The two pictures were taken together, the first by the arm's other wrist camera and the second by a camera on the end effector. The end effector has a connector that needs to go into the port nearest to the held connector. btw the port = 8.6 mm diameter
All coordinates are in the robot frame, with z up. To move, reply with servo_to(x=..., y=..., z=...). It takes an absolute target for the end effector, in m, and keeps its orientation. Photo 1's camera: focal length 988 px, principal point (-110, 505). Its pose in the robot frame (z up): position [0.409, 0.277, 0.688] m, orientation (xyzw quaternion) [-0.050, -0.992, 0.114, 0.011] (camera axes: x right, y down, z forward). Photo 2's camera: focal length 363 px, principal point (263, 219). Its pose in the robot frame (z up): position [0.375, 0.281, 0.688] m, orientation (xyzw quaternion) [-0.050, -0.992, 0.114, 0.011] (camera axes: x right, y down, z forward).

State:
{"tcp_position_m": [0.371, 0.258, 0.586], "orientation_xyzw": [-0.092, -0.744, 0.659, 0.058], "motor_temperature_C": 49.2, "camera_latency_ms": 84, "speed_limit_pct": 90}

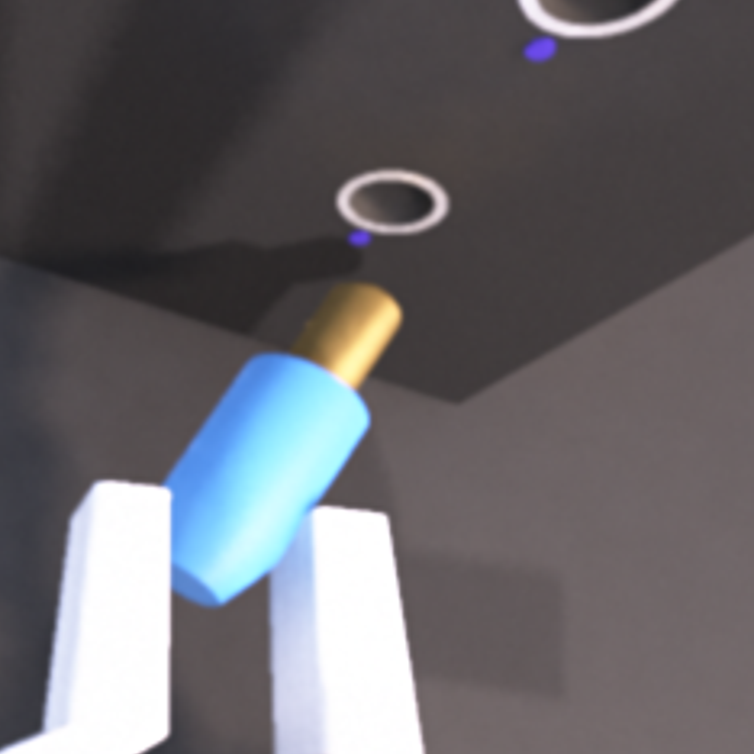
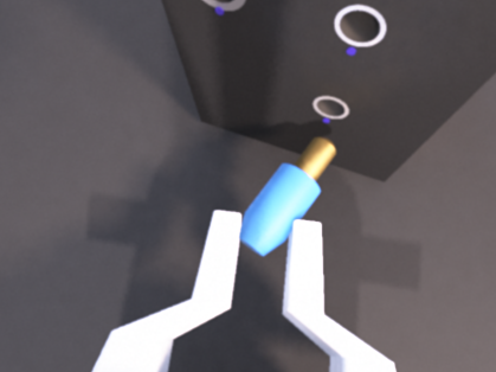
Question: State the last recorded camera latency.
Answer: 84 ms
